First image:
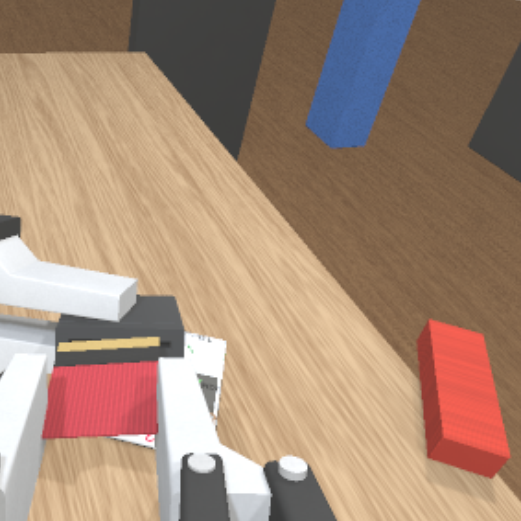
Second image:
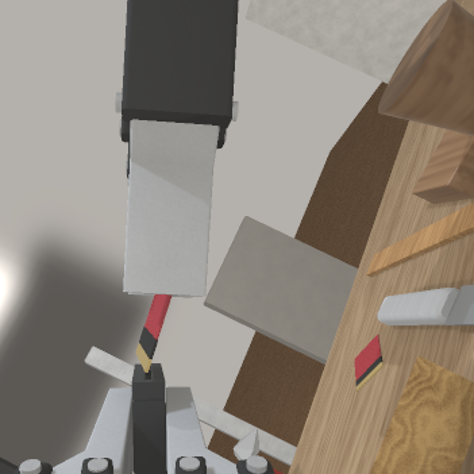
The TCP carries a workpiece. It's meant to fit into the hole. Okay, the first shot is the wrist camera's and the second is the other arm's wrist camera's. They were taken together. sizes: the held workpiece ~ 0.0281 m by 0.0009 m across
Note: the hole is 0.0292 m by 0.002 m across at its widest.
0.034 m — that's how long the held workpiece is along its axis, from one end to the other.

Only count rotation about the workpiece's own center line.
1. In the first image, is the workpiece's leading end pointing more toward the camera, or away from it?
away
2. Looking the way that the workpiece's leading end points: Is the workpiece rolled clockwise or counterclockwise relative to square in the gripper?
counterclockwise
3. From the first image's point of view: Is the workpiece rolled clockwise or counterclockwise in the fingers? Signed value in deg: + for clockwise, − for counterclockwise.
-8
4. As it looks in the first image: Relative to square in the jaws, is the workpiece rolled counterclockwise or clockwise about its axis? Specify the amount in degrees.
counterclockwise, 8°
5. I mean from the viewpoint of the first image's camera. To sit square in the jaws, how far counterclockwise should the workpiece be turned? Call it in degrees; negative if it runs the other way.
-8
